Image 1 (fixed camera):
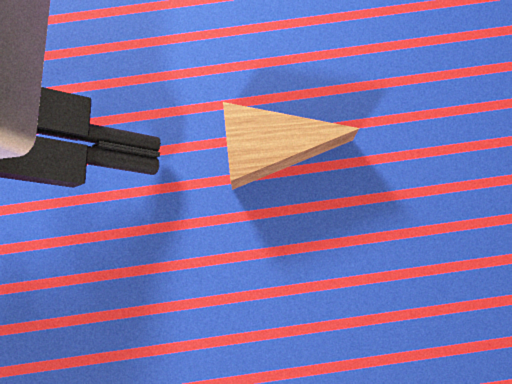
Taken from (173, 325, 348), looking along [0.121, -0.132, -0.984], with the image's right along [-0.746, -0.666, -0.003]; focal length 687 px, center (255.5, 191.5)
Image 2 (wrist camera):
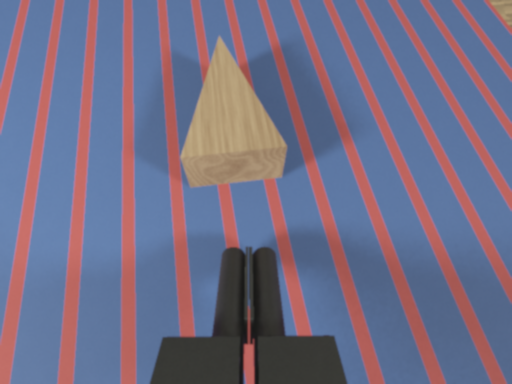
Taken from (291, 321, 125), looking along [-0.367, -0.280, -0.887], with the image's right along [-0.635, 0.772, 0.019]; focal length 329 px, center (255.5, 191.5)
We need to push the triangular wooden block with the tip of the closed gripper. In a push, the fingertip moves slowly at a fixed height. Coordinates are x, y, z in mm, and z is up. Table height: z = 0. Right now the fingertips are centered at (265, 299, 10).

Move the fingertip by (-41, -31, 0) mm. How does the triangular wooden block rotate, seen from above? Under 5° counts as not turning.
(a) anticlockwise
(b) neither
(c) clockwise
a

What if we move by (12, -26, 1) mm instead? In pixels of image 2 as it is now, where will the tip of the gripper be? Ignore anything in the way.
(172, 236)

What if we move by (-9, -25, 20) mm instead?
(209, 173)

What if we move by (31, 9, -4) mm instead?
(208, 351)
